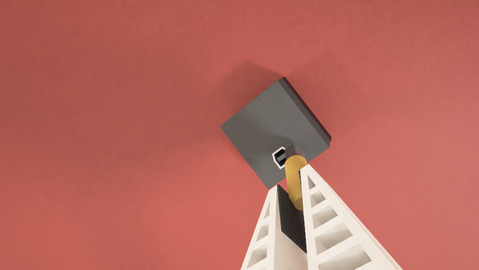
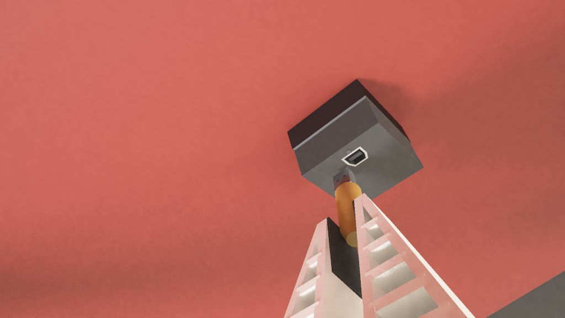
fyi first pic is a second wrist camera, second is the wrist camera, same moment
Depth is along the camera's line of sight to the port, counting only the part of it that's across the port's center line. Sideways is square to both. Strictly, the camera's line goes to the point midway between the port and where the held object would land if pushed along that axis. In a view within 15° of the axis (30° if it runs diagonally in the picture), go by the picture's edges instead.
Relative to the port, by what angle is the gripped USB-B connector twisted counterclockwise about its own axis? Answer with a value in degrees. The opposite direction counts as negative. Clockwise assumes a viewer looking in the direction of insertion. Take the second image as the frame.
0
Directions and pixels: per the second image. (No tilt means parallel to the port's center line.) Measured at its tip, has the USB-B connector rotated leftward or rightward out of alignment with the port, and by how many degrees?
Rightward, 5°
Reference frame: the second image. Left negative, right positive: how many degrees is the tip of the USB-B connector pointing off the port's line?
5°
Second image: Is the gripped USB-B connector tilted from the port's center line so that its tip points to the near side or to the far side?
Far side
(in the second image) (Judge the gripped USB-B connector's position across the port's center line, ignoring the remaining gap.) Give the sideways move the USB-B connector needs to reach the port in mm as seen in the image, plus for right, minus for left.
+7.7 mm
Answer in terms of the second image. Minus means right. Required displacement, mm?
-7.7 mm
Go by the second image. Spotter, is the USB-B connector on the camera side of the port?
No
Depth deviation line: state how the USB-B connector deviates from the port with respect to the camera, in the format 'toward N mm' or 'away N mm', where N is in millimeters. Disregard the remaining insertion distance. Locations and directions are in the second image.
away 2.7 mm
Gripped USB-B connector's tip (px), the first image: [293, 150]
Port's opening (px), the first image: [282, 157]
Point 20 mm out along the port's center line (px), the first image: [276, 167]
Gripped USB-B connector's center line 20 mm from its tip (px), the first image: [297, 173]
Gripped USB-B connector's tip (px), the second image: [345, 177]
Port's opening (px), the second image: [356, 157]
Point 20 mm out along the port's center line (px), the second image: [371, 192]
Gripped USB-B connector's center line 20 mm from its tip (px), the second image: [350, 203]
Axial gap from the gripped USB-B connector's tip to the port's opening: 5.6 mm
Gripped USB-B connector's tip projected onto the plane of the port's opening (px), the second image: [341, 167]
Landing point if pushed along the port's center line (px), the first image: [294, 148]
